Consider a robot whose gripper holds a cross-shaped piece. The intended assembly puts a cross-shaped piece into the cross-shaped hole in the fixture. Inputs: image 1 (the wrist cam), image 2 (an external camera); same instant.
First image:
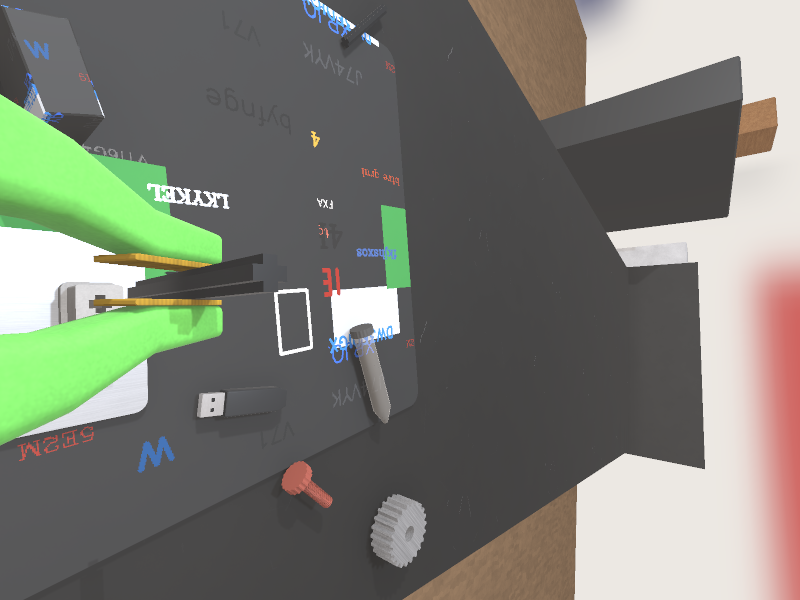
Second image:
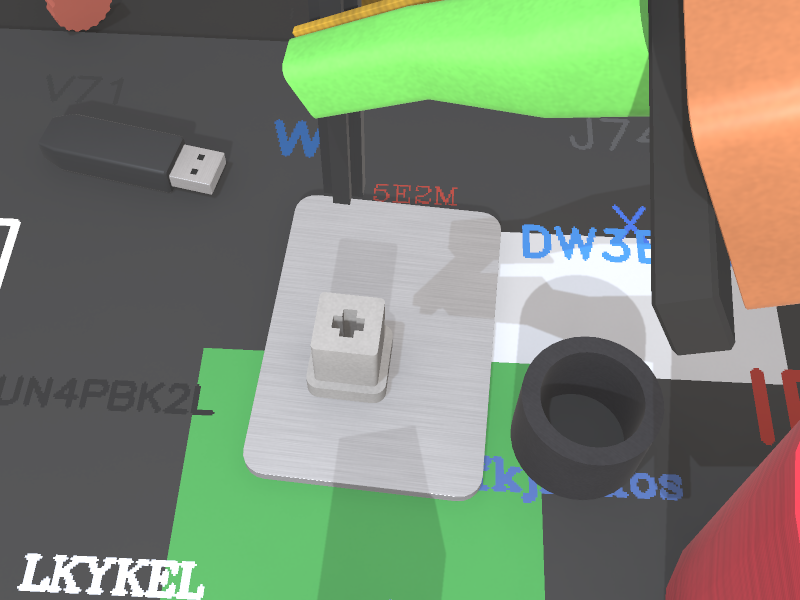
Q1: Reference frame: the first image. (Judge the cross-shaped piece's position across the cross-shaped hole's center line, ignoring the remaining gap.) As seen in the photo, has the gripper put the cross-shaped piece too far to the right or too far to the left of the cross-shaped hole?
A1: It has put it too far to the left.
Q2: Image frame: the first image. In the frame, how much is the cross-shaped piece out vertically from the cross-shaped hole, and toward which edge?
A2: 2 mm, toward the top edge
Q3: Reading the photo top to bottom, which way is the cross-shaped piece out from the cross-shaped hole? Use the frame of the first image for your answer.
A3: Toward the top
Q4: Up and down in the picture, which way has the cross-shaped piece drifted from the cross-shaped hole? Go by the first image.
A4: Up
